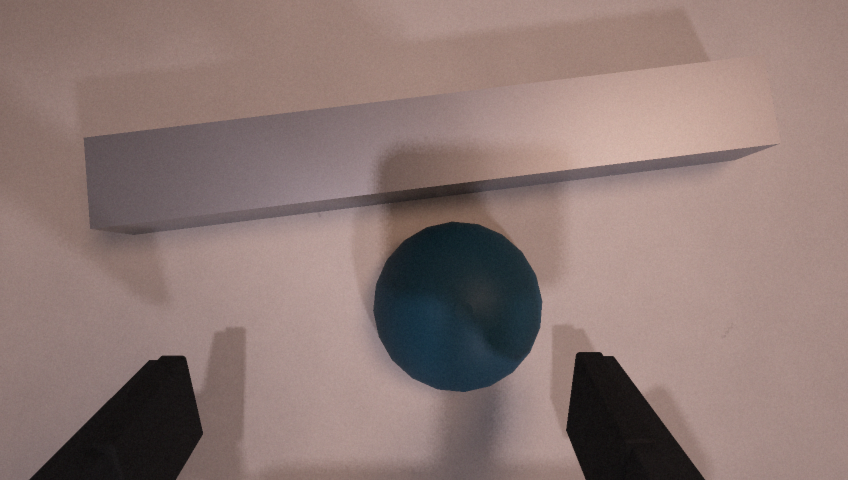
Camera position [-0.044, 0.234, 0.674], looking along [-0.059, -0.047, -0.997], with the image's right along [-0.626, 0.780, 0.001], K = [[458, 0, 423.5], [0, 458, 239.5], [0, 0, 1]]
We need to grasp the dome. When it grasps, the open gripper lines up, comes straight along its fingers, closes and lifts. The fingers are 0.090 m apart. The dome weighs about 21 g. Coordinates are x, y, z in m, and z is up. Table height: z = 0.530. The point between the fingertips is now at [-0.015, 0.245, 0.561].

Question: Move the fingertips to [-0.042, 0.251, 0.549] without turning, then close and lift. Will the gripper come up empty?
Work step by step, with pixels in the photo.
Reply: Open fingertips: [299, 321] and [632, 318]
Their height above the table: 0.019 m
Way in: clear.
The fingers overlap it by 0.008 m from their tips.
They meet a corner or a slope.
That's too steep for friction to hold.
Answer: Yes
